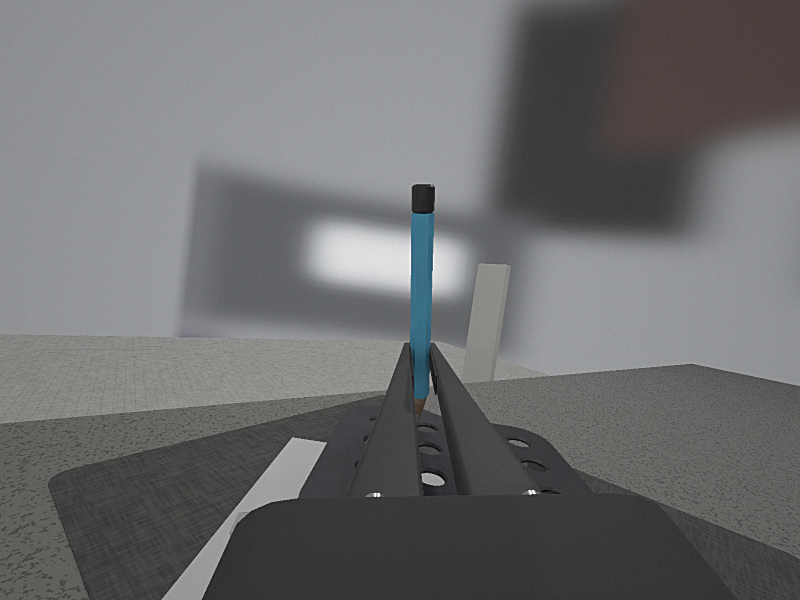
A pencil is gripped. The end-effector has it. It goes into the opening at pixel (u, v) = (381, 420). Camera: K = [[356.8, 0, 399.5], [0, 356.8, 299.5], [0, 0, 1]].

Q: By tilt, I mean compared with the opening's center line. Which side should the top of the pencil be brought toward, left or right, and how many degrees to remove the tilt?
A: Right, 6.7°

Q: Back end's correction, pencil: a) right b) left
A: a

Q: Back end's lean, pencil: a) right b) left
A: b

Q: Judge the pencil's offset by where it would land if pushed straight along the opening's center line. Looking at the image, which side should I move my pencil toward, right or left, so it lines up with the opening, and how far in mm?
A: Left, 19.0 mm

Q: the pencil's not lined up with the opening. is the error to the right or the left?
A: to the right

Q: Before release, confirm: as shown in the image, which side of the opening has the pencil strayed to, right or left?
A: Right

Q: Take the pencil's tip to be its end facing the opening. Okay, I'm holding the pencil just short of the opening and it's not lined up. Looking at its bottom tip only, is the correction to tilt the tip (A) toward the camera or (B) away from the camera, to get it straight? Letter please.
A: A

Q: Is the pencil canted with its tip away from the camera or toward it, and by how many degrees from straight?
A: Tip away from the camera, 16.6°

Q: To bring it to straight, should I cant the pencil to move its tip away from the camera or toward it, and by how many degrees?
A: Tip toward the camera, 16.6°

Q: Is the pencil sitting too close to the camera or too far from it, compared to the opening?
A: Too far

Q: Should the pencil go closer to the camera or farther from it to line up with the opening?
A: Closer

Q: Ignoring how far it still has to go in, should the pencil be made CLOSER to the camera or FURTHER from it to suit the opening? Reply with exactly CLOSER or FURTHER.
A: CLOSER
